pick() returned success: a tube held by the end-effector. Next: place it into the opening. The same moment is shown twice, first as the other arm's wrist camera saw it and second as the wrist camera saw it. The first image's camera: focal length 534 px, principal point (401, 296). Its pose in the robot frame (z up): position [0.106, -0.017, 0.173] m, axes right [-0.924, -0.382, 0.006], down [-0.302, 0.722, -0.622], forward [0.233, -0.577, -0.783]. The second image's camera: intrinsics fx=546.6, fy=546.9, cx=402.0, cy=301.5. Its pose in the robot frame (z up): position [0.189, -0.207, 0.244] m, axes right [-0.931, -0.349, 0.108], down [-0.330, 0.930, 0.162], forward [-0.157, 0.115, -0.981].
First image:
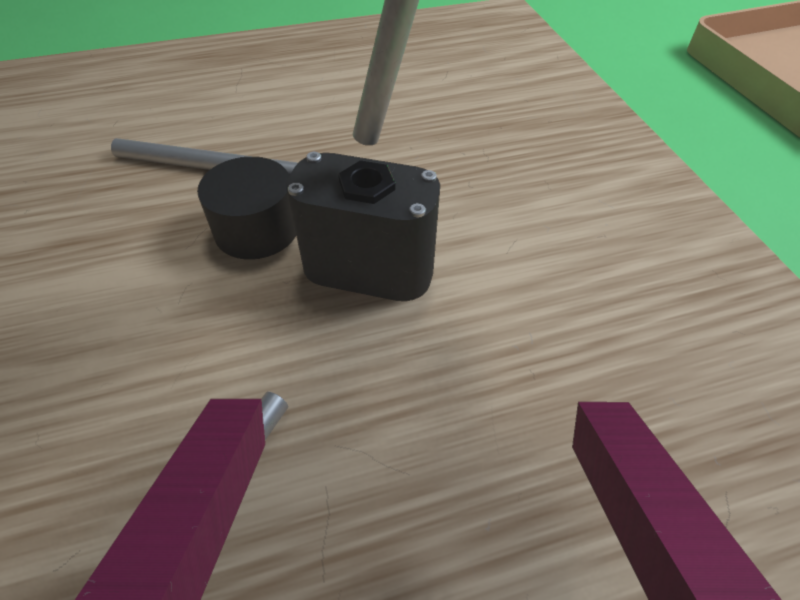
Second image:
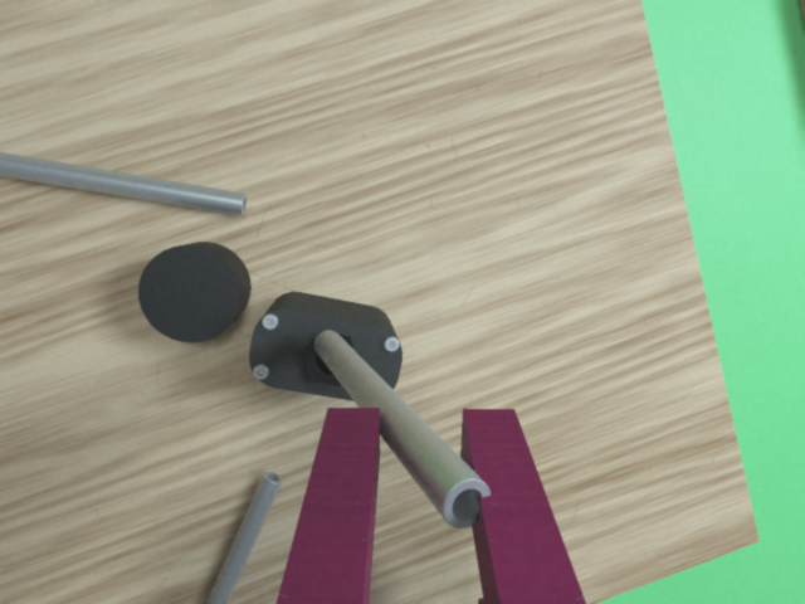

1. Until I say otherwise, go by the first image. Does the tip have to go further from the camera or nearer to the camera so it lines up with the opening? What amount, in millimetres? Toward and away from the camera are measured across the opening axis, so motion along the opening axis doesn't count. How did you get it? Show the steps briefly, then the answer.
The first image: tip at (365, 136), opening at (366, 177)
The second image: tip at (327, 343), opening at (330, 360)
Let g be the gap along the axis, d the offset away from the first image's camera, and s the offset to the right in the first image
s ≈ 0.5 mm
In the first image it looks 14.2 mm out along the axis: 0.78 g + 0.63 d = 14.2
In the second image it looks -5.7 mm out along the axis: 0.27 g - 0.94 d - 0.2 s = -5.7
Solving: g = 10.9 mm, d = 9.1 mm
So: nearer, 9.1 mm

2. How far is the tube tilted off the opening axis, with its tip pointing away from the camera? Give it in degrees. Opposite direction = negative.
5

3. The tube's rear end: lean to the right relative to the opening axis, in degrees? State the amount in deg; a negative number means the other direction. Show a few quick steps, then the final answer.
Tip at (365, 136)
30 mm back along its center line: (385, 60)
If it were straight, that would be at (361, 54)
The difference has a component of 24.2 px to the right
At about 3.21 px/mm, that's 24.2 / 3.21 = 7.5 mm
Its rear end leans asin(7.5 / 30) = 14° that way, so its tip points to the left
So: 14

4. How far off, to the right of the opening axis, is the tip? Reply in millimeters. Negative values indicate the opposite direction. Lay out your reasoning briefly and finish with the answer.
Tip at (365, 136), opening at (366, 177)
Gap along the axis ≈ 11.0 mm
Pushed straight in, it lands at (367, 161)
Its miss has a component of 1.3 px to the right
Scale that way ≈ 2.73 px/mm
Offset = 1.3 / 2.73 = 0.5 mm
So: 0.5
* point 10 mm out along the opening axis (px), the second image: (329, 368)
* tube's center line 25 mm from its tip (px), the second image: (347, 366)
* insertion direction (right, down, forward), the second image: [-0.11, -0.16, 0.98]
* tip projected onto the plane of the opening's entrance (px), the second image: (328, 336)
